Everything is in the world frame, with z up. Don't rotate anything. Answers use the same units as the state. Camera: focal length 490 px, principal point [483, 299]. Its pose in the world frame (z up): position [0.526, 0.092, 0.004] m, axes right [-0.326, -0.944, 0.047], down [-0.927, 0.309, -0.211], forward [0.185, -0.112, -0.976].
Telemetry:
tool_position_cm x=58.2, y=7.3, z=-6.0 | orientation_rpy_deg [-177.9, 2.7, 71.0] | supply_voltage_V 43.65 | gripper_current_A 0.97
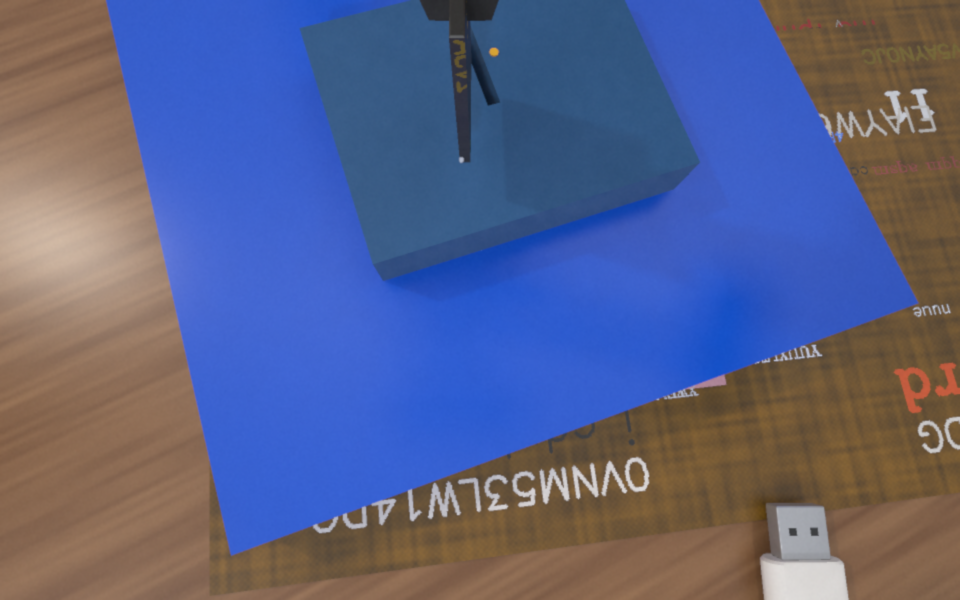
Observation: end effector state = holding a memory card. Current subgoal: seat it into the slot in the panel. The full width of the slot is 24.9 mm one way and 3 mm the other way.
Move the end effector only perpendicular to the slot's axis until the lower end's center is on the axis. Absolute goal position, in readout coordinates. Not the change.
x=60.0, y=6.4, z=-6.0
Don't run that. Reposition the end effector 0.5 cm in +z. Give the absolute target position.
x=58.2, y=7.3, z=-5.5
